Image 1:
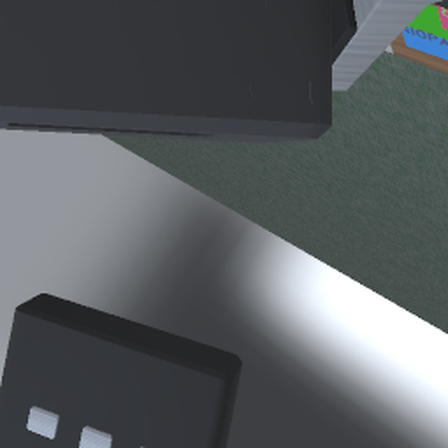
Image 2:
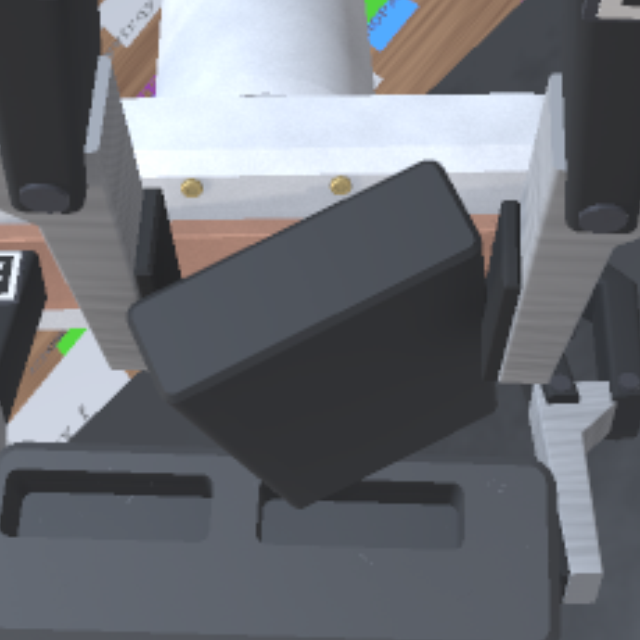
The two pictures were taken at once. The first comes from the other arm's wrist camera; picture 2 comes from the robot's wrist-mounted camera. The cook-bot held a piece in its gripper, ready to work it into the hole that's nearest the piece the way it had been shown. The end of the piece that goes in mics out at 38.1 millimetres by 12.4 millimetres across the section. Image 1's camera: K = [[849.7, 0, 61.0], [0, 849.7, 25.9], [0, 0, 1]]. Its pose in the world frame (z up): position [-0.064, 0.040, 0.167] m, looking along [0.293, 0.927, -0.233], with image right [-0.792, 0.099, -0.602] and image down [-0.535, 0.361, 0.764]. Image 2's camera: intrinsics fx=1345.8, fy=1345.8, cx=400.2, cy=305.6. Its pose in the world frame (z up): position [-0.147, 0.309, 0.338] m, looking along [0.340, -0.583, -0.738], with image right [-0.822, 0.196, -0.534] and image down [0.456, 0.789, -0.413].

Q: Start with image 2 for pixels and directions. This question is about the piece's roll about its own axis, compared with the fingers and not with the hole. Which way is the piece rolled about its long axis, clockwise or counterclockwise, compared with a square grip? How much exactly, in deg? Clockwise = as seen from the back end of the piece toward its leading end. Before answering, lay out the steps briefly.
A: Across its leading end, its midline runs from [284, 478] to [480, 379]
Square in the fingers, that would run from [274, 427] to [492, 429]
So it's rolled about 28° counterclockwise
So: counterclockwise, 28 degrees

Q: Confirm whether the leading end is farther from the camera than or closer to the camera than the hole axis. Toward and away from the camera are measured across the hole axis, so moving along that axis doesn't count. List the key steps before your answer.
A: Image 2: leading end at [382, 428], hole at [361, 513]
Image 1: leading end at [127, 329], hole at [114, 130]
Let g be the gap along the axis, d the offset away from image 2's camera, and s the offset to the right in image 2
s ≈ 2.7 mm
In image 2 it looks 14.1 mm out along the axis: 0.28 g + 0.96 d - 0.02 s = 14.1
In image 1 it looks 33.5 mm out along the axis: 1.0 g - 0.04 d + 0.01 s = 33.5
Solving: g = 33.7 mm, d = 4.9 mm
So: farther

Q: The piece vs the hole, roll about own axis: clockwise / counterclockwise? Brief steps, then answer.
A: Across its leading end, its midline runs from [284, 478] to [480, 379]
Matched to the hole, that would run from [274, 428] to [492, 428]
So it's rolled about 27° counterclockwise
So: counterclockwise

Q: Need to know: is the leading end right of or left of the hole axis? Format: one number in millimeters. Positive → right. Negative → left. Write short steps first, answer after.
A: Leading end at [382, 428], hole at [361, 513]
Gap along the axis ≈ 33.7 mm
Pushed straight in, it lands at [377, 489]
Its miss has a component of 14.4 px right
Scale that way ≈ 5.31 px/mm
Offset = 14.4 / 5.31 = 2.7 mm
So: 2.7

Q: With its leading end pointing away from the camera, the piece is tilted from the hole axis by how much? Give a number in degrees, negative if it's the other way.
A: 9

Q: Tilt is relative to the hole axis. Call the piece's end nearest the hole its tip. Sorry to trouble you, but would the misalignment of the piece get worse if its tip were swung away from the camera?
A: Yes

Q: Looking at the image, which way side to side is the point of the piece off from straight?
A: Right

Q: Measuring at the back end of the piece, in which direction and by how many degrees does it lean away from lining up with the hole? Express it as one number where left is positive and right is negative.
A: +7°
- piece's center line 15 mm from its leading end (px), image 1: [111, 417]
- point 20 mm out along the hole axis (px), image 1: [109, 243]
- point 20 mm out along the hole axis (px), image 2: [362, 480]
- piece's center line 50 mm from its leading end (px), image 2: [343, 355]
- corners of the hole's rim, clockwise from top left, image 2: [259, 476], [464, 483], [464, 550], [255, 544]
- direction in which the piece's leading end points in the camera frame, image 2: [0.09, 0.28, 0.96]
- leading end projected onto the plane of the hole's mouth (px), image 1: [134, 130]
